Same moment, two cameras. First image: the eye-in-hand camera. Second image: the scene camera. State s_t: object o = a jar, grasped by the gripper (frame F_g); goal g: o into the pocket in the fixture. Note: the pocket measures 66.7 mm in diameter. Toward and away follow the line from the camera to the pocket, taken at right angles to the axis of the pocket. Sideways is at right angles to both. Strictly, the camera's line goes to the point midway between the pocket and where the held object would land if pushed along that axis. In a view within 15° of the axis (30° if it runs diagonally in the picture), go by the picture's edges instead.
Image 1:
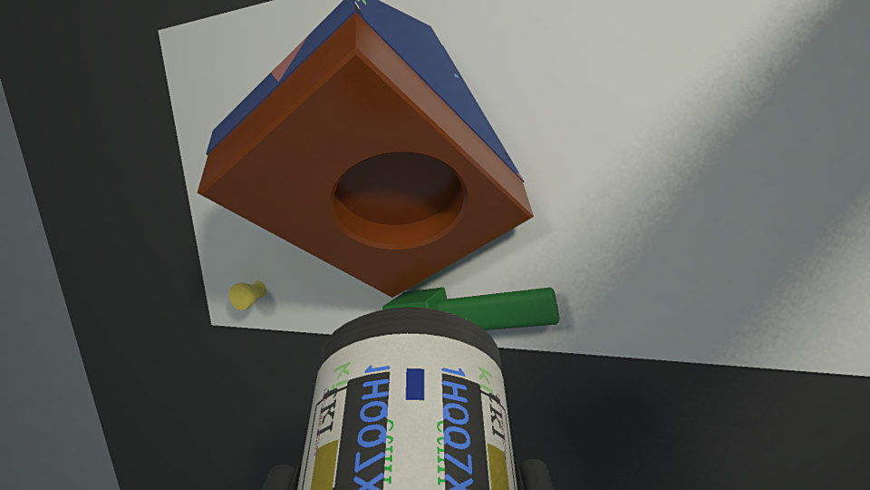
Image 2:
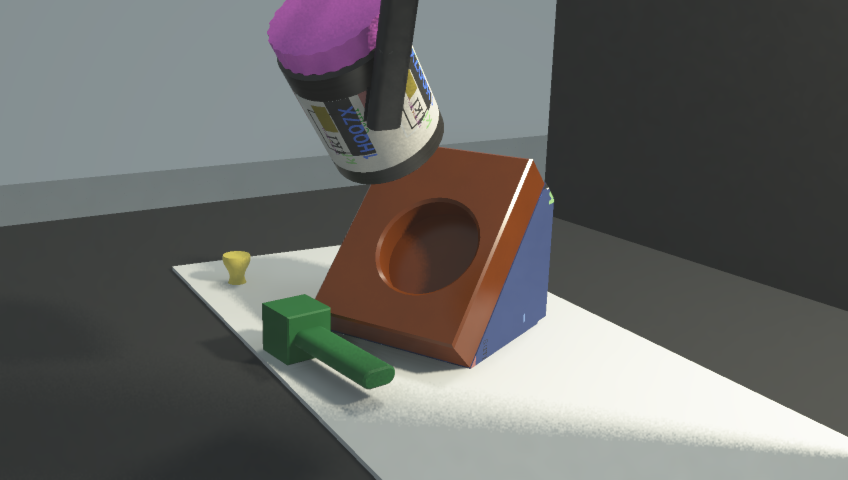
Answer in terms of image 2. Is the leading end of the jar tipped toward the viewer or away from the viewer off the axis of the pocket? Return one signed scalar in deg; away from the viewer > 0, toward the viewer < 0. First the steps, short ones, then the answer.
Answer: If it were straight, the jar would be seen about 45° from end-on
It's seen about 50° from end-on
Its rear end leans 50 - 45 = 5° away from the viewer, so its leading end points toward the viewer
=> -5
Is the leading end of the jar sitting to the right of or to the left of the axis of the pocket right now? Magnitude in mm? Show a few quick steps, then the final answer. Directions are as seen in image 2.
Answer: Leading end at [389, 142], pocket at [426, 245]
Gap along the axis ≈ 93.3 mm
Pushed straight in, it lands at [448, 229]
Its miss has a component of 26.8 px to the right
Scale that way ≈ 1.59 px/mm
Offset = 26.8 / 1.59 = 16.9 mm
=> right, 16.9 mm
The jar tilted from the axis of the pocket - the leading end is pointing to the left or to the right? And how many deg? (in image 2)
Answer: left, 6°
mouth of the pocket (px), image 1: [399, 205]
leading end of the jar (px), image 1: [411, 358]
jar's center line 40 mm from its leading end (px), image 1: [408, 472]
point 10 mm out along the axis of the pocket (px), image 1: [401, 220]
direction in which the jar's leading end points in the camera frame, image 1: [-0.02, -0.70, 0.72]
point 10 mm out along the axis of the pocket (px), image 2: [420, 237]
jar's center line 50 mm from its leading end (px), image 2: [356, 74]
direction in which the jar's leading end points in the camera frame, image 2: [0.31, 0.61, 0.72]
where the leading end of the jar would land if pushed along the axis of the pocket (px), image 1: [396, 181]
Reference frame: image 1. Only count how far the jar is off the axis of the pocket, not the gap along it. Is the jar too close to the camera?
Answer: Yes.
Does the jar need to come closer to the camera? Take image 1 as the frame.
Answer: No.
